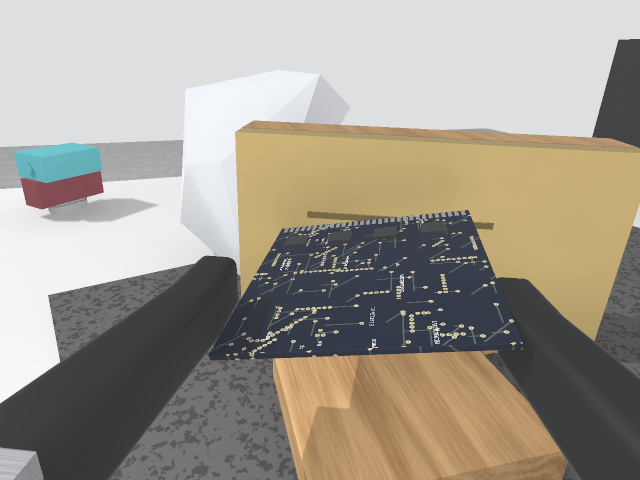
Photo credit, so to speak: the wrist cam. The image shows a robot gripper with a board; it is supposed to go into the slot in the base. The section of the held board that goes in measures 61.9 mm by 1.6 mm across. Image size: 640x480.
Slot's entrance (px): [398, 220]
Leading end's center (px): [371, 221]
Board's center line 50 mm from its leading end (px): [360, 303]
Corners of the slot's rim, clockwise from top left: [308, 211], [493, 222], [491, 229], [307, 217]
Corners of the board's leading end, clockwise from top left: [285, 228], [464, 210], [465, 214], [286, 232]
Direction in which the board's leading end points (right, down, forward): [0.15, -0.42, 0.90]
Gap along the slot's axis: 3.7 mm
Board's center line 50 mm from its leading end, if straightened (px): [374, 296]
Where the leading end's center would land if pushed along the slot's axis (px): [371, 218]
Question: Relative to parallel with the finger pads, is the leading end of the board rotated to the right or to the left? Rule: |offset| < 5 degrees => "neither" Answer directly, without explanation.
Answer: neither
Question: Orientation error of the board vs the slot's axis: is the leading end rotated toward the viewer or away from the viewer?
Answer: Toward
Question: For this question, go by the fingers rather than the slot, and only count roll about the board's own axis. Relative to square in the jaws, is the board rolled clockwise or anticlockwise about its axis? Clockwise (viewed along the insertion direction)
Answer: Anticlockwise
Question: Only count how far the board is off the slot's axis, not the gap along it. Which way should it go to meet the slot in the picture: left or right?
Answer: Right
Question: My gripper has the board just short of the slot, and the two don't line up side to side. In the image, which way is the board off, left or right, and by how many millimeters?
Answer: Left, 9.1 mm
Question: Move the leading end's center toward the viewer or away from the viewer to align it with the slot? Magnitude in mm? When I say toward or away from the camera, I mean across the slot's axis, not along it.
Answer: Away, 2.1 mm
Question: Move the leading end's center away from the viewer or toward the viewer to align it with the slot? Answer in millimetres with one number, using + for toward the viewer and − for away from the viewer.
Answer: -2.1
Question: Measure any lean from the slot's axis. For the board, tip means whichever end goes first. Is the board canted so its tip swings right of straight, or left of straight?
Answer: Right
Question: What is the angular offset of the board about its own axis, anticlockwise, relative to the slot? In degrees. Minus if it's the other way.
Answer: 11.6
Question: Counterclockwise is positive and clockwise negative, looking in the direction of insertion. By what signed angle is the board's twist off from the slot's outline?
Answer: +11.6°
